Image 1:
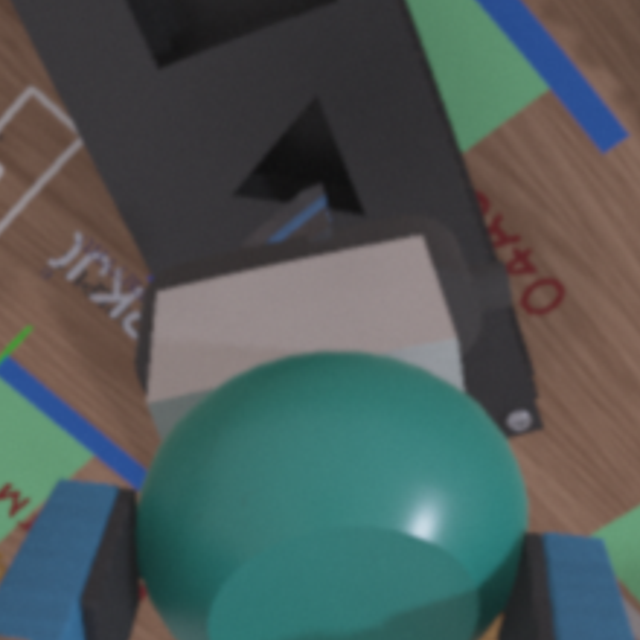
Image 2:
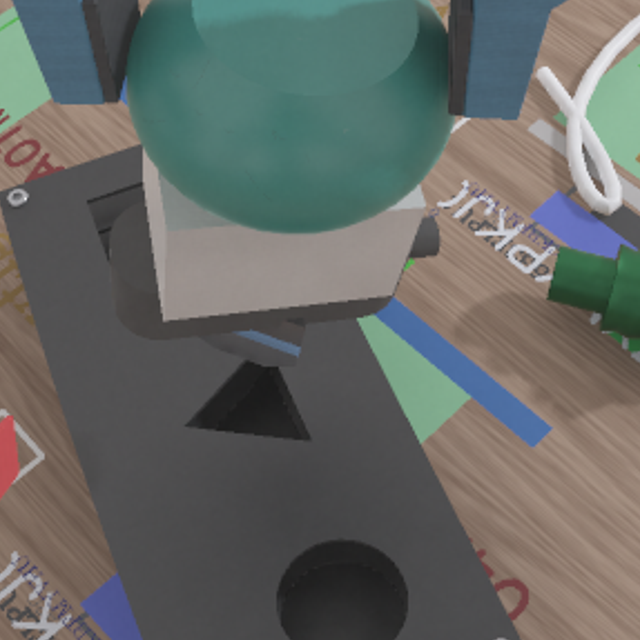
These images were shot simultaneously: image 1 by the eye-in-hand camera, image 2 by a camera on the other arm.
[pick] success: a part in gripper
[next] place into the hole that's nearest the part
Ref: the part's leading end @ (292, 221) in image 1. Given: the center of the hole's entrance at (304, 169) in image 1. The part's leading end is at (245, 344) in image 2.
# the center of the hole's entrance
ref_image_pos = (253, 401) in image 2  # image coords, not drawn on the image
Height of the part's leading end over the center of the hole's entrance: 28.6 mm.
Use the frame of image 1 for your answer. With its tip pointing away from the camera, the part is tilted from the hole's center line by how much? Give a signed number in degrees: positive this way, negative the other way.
-0.9

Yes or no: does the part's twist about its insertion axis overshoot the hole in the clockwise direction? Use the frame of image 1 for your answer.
Yes

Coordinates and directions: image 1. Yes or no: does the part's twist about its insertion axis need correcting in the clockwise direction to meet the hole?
No
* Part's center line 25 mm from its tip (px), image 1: (300, 282)
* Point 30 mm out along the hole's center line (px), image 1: (290, 221)

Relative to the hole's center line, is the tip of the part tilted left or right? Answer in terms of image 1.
Left
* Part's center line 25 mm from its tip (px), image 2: (255, 288)
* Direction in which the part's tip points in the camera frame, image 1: [-0.12, -0.70, 0.70]
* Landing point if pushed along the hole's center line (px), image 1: (306, 172)

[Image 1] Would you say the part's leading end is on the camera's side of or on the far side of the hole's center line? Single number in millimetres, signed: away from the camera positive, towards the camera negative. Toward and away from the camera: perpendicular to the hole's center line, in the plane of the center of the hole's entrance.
0

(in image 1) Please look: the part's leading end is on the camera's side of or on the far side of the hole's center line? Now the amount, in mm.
0 mm
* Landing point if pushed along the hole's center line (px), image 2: (255, 403)
